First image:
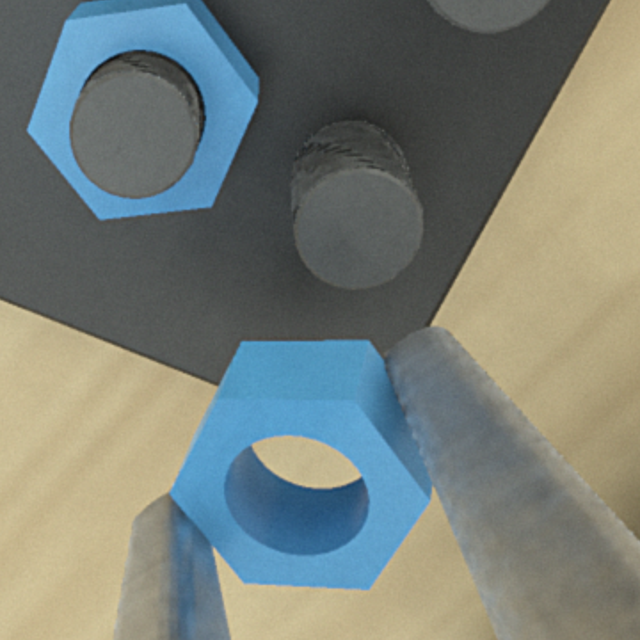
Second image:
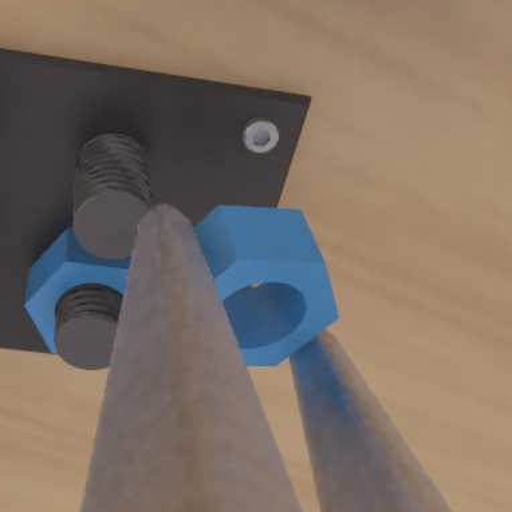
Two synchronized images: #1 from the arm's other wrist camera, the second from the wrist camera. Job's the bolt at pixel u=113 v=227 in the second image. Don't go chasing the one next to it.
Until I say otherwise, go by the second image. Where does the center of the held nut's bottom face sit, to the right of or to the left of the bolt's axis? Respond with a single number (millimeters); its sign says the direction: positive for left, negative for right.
-13.7

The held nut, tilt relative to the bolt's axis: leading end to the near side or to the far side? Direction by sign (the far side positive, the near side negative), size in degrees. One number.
-10

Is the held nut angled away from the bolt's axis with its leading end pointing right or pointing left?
left

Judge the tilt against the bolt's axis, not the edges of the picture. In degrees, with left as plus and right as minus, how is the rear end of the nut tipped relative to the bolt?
-6°

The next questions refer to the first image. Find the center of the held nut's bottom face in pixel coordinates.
[314, 432]

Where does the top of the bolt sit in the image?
[358, 231]

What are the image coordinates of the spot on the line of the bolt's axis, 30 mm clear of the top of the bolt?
[392, 409]

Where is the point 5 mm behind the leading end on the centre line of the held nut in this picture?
[303, 469]

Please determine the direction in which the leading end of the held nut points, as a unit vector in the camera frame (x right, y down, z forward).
[0.27, -0.52, 0.81]

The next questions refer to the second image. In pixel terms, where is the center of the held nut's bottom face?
[238, 260]

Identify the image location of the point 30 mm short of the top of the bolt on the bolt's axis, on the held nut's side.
[115, 411]

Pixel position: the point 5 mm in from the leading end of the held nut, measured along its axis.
[250, 292]

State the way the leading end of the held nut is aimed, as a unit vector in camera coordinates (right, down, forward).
[-0.16, -0.69, 0.70]

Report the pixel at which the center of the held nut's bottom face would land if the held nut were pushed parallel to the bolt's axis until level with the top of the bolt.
[230, 225]

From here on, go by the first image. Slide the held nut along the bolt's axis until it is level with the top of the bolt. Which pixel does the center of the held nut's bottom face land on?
[311, 390]
